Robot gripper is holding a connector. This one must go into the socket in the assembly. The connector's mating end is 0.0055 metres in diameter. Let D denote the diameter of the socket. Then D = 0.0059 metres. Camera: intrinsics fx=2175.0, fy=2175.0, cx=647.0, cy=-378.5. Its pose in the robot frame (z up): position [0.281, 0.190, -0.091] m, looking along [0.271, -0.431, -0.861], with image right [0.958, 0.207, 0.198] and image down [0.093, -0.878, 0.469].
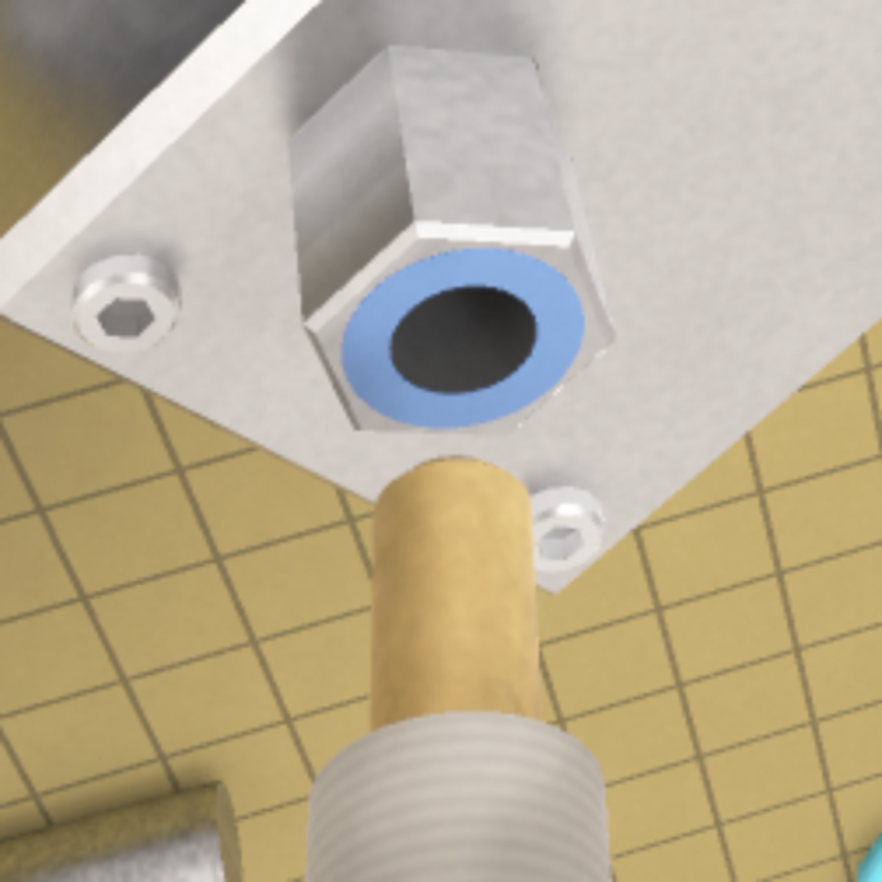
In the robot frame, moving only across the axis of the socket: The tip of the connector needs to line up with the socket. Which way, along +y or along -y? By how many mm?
-y, 2.6 mm
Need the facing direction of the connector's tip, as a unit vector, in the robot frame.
[0.09, 0.08, -0.99]
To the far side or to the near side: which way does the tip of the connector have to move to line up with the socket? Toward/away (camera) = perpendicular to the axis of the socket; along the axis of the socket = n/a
Far side
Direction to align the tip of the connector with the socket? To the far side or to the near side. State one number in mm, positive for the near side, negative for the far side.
-3.1
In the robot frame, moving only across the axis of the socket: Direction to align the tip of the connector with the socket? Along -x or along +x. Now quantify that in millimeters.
+x, 2.1 mm
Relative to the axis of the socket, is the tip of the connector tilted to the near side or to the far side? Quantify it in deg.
Near side, 3°
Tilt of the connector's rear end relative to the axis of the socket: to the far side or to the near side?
Far side
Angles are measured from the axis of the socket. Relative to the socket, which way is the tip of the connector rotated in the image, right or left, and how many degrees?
Right, 6 degrees
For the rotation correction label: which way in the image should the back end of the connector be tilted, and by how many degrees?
Right, 6°
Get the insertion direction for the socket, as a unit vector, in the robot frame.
[0.00, 0.00, -1.00]
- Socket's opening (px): (463, 340)
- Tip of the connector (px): (452, 491)
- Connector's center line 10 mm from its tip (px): (456, 767)
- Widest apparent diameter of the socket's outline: 150 px
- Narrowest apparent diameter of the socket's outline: 106 px
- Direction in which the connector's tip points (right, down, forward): [-0.09, -0.53, 0.85]
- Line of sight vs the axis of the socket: 47°
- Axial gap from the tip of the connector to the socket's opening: 9.6 mm
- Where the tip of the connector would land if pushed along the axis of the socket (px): (422, 290)
